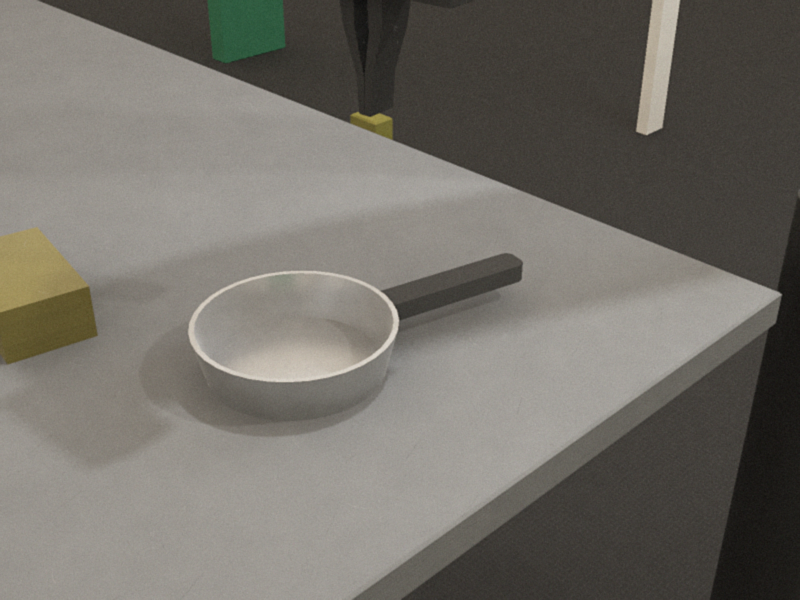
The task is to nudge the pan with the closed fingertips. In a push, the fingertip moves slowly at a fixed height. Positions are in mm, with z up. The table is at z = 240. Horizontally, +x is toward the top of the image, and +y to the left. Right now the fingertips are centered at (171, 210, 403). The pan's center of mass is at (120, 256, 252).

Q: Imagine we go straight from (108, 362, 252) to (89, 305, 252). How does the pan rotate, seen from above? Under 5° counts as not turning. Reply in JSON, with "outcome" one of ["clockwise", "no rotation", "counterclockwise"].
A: {"outcome": "counterclockwise"}
